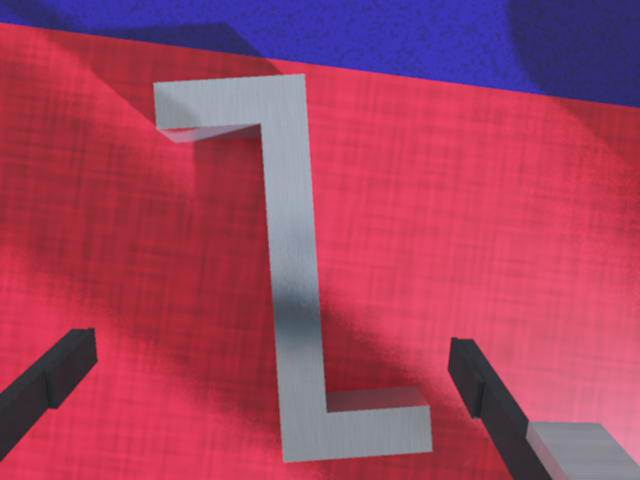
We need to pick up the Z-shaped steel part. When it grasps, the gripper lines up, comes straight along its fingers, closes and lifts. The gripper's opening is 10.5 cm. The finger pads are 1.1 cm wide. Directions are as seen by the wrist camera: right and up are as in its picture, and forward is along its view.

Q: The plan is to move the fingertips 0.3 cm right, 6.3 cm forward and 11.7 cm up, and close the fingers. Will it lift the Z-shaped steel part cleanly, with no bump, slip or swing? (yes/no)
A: no
